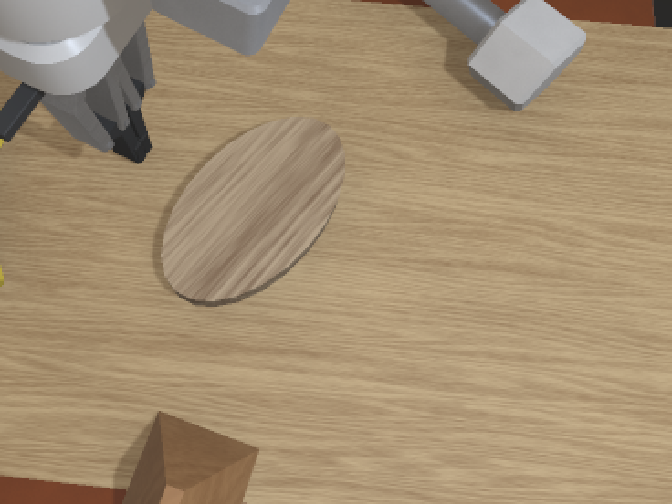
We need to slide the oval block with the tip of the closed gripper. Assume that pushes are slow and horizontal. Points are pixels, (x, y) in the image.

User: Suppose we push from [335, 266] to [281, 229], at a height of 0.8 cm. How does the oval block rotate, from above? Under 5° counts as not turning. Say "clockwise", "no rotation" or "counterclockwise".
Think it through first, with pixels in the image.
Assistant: In the image, it goes mostly left.
The center of mass is at [256, 208].
The push's line passes through the center of mass.
Pushing left, through the center of mass, slides it with almost no turn.
Answer: no rotation
